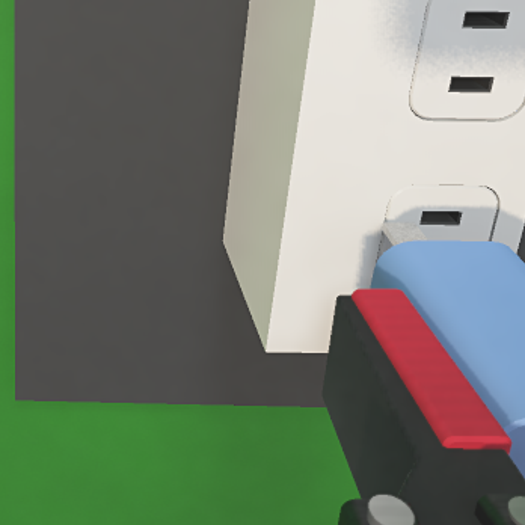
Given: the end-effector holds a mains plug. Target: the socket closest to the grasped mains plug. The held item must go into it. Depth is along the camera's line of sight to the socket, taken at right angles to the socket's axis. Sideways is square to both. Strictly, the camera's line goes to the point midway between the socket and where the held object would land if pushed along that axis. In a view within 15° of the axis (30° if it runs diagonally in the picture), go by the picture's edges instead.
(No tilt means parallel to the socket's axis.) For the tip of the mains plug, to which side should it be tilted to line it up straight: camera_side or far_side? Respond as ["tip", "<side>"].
["tip", "far_side"]

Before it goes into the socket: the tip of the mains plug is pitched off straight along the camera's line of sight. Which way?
Toward the lens

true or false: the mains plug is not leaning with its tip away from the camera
true

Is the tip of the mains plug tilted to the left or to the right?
The tip is tilted to the right.

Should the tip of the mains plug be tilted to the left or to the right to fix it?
The tip should be tilted to the left.

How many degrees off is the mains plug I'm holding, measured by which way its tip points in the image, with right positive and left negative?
2°

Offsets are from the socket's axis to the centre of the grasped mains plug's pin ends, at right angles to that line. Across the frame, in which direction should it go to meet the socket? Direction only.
right

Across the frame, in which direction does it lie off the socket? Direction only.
left
